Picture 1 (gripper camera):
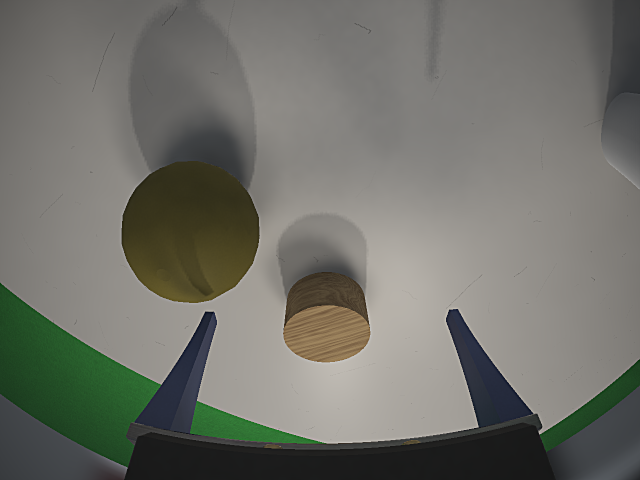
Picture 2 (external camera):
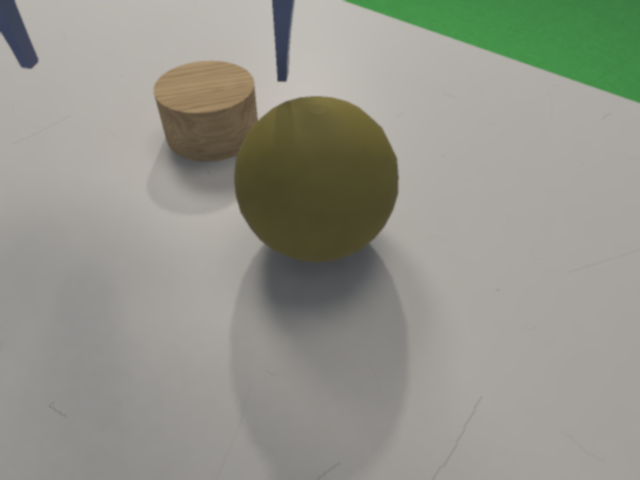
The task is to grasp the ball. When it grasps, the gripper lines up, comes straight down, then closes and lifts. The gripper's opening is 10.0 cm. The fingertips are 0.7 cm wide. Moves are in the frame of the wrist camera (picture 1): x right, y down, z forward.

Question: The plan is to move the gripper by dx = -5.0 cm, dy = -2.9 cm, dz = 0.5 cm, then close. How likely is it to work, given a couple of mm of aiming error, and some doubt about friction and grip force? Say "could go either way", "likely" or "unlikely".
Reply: could go either way
